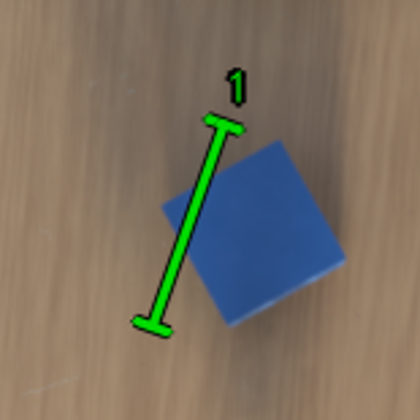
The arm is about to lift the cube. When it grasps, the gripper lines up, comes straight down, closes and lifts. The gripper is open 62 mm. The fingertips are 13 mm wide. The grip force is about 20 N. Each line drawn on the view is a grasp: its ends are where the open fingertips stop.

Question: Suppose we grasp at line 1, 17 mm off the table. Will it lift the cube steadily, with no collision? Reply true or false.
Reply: false
